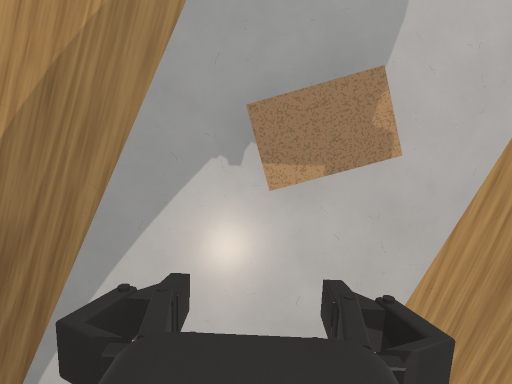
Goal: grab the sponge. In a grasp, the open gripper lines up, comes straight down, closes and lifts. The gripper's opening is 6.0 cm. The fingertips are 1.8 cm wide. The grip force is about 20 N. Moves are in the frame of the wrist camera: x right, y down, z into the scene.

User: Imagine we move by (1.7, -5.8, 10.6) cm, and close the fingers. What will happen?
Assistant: A finger hits the sponge on the way in.

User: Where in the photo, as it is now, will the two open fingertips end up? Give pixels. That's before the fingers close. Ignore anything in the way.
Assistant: (239, 176) and (316, 179)

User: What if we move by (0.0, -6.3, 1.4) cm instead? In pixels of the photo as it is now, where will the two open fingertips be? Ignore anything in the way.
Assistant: (195, 157) and (315, 162)

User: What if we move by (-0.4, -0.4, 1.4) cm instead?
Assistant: (187, 274) and (308, 280)
